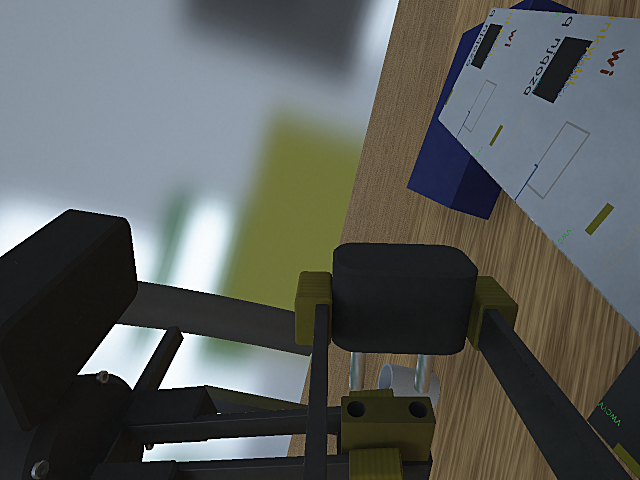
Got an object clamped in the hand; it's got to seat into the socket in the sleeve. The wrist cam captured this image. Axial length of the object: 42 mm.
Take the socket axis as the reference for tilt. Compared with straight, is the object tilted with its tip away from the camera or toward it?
It's tilted with its tip toward the camera.
